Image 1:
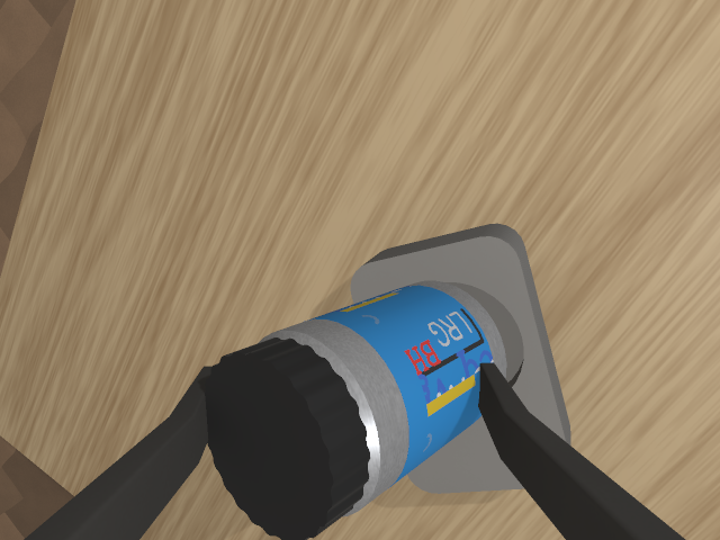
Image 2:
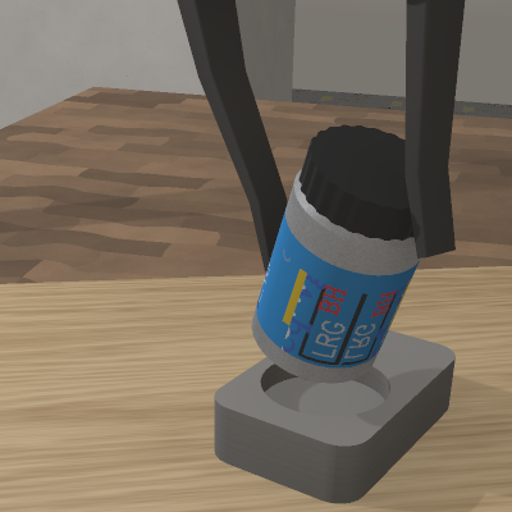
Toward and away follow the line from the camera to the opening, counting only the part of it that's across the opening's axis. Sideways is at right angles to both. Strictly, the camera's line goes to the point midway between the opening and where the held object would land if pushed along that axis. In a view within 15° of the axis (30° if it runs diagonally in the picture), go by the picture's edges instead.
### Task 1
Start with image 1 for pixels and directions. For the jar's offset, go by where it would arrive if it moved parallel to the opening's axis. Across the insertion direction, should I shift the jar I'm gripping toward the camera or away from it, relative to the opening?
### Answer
I should shift it away from the camera.
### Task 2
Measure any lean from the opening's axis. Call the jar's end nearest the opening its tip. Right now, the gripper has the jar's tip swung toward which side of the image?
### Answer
Right
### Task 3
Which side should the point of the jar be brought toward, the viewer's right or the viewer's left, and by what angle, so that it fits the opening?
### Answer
The viewer's left, 20°
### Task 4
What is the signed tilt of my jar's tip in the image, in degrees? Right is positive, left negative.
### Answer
20°
